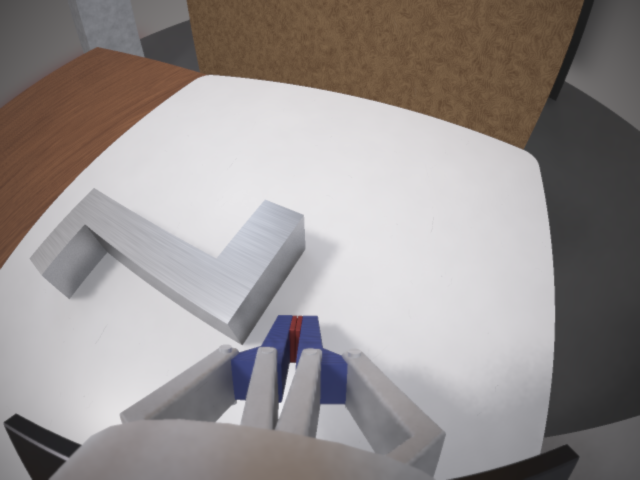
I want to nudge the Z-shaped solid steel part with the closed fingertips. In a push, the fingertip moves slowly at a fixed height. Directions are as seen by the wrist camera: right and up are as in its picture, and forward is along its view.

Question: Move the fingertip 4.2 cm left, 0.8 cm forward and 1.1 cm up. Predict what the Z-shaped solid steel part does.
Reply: It slides along with almost no turn.
